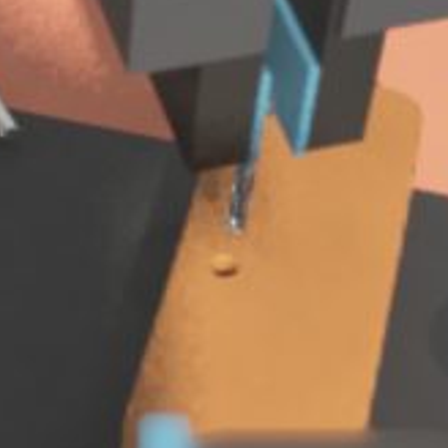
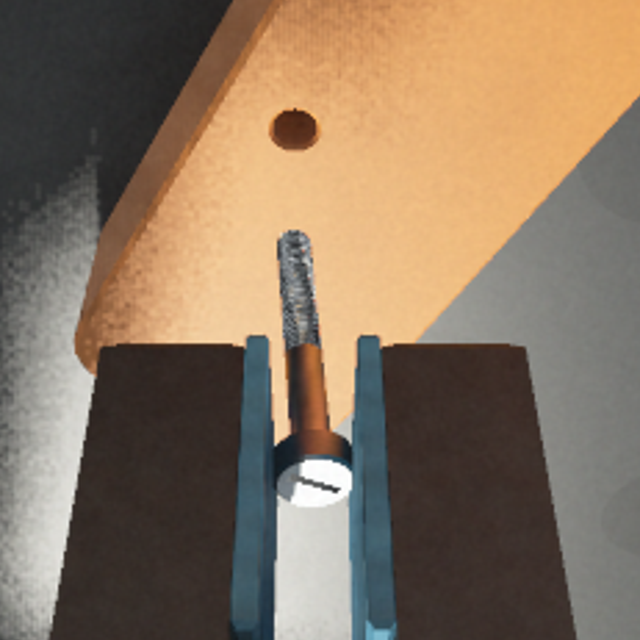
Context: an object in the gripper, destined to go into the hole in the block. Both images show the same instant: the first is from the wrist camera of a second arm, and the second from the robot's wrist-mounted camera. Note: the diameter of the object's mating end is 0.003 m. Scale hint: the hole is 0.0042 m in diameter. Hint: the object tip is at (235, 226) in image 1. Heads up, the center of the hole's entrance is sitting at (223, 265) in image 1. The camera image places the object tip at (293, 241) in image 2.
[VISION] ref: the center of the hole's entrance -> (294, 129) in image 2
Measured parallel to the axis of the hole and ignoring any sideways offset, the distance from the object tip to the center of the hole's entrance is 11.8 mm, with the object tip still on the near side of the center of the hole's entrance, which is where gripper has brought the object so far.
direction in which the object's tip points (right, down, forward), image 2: [-0.07, -0.63, 0.77]
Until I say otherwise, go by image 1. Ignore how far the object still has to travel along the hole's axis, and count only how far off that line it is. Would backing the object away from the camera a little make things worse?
No
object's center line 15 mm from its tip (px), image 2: (304, 370)
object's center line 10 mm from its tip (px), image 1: (244, 175)
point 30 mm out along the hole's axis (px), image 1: (234, 118)
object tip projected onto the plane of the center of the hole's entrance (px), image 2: (295, 161)
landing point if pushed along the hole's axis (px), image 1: (231, 281)
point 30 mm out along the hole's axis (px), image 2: (288, 370)
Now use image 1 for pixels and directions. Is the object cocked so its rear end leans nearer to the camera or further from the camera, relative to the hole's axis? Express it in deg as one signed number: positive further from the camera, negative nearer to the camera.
1.8
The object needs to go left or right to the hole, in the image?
Left
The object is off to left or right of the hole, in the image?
Right
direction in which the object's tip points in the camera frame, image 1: [-0.05, 0.75, 0.66]
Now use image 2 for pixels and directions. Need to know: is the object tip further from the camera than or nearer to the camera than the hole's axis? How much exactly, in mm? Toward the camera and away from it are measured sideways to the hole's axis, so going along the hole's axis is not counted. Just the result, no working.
3.7 mm further
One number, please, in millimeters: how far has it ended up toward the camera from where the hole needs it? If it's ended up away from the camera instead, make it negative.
-3.7 mm
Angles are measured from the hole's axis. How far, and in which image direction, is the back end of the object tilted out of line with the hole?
4.1° to the right
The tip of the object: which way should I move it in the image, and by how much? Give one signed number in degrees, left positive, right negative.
-4.1°
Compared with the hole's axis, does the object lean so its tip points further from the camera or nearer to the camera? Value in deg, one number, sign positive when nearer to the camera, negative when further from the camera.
-0.4
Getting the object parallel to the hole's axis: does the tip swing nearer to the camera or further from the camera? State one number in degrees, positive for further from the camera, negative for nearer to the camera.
-0.4
